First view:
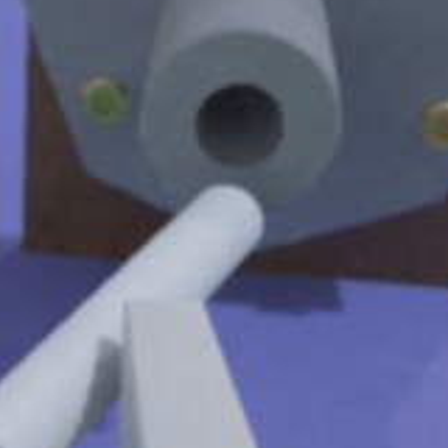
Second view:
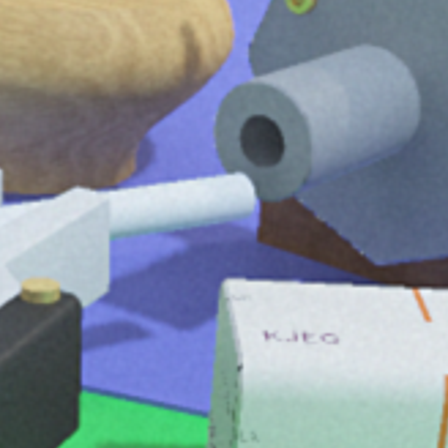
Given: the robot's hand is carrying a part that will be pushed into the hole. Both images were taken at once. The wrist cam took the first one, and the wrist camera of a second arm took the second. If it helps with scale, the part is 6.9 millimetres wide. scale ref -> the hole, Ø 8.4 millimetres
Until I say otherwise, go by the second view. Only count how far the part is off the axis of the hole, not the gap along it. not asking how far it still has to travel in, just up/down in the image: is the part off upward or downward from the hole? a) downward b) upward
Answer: a

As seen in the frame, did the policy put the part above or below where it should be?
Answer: Below

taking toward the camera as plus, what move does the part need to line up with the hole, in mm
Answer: +4.5 mm

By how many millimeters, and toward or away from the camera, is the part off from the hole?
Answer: 4.5 mm away from the camera.

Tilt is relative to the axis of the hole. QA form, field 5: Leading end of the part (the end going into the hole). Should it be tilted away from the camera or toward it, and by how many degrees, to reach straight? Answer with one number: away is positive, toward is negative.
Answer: 16°

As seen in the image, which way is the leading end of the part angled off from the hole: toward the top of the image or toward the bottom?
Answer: bottom

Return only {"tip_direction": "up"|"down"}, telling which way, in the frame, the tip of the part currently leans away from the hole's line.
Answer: {"tip_direction": "down"}

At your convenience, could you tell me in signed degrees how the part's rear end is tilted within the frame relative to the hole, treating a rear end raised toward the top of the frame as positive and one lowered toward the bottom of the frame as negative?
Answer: +10°
